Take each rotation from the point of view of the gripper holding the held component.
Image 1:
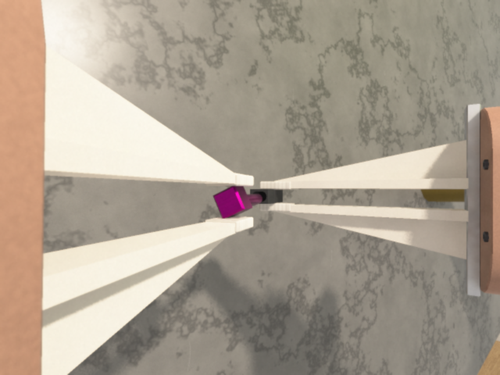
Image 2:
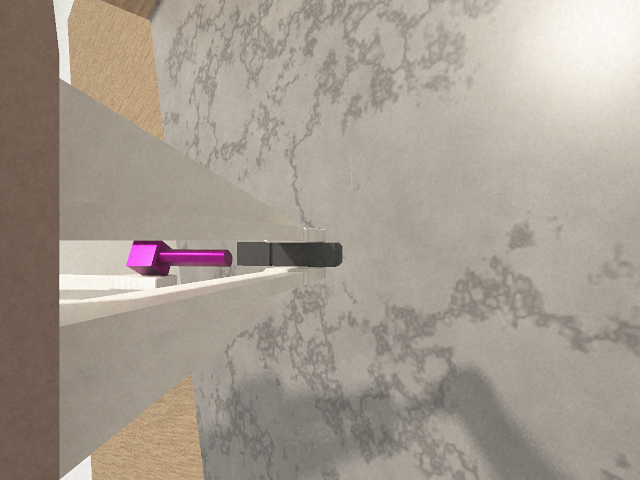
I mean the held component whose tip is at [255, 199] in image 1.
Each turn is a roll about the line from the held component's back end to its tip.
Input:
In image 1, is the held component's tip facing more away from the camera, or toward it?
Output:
Away
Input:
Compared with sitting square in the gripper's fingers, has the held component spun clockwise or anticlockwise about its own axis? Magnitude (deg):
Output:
25.2° anticlockwise
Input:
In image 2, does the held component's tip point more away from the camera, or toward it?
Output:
Toward
